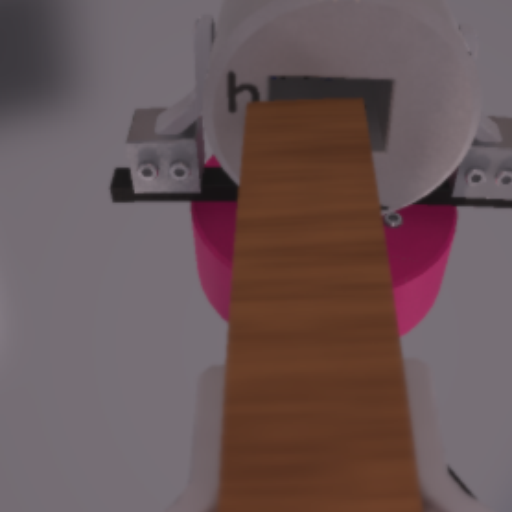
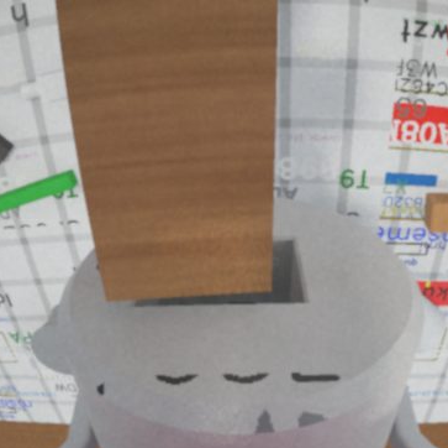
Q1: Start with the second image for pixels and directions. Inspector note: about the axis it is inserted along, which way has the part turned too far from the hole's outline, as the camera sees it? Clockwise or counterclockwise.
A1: counterclockwise
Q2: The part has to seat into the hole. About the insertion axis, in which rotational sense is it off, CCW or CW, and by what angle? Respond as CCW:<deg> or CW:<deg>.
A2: CCW:4
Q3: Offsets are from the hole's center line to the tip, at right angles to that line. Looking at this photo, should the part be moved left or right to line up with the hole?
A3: It should be moved right.
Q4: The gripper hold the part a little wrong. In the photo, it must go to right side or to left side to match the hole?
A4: Right side
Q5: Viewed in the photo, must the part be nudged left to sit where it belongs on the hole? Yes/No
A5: No
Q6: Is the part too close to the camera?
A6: Yes.
